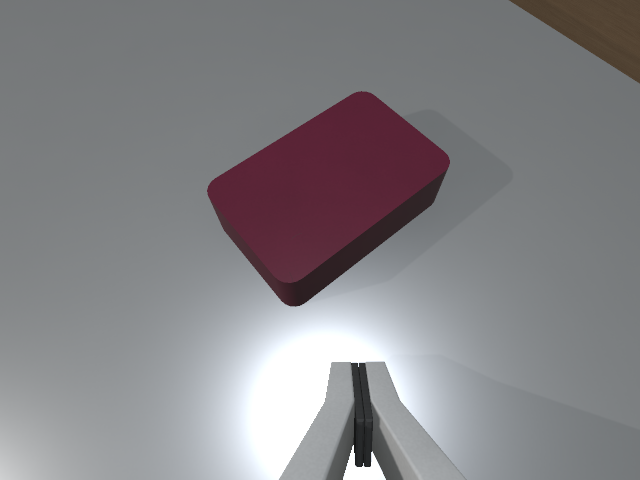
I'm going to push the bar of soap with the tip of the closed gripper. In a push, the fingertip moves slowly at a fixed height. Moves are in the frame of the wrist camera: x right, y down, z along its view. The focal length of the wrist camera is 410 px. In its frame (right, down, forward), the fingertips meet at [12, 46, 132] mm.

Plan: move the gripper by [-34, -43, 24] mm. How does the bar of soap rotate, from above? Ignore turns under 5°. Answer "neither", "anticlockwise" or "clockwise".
clockwise

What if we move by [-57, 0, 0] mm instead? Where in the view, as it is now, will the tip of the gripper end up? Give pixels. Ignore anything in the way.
[181, 383]
